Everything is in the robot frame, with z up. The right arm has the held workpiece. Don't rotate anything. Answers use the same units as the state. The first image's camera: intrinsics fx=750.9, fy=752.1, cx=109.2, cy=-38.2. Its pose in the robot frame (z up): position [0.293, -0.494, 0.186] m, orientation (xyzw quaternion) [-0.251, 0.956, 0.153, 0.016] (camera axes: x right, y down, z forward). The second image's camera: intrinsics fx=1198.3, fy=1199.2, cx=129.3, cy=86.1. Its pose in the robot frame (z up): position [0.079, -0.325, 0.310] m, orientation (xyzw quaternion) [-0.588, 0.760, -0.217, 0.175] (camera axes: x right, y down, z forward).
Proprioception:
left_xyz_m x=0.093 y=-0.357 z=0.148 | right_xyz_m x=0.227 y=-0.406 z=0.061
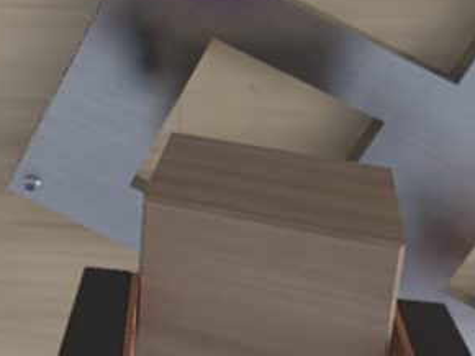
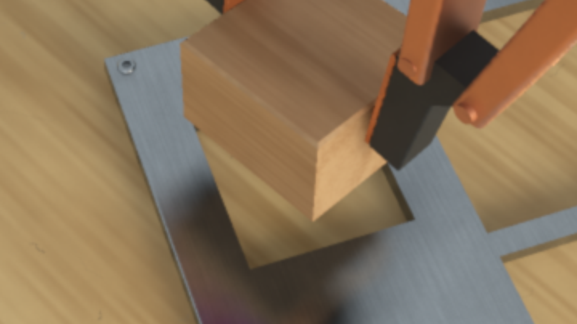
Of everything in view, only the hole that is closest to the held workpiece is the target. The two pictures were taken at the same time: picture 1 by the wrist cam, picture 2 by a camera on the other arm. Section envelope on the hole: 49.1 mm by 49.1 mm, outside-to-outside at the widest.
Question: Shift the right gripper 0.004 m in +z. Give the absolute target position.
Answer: x=0.227 y=-0.406 z=0.065

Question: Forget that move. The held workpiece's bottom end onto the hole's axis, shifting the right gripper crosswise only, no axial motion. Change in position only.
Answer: x=0.002 y=-0.002 z=0.000
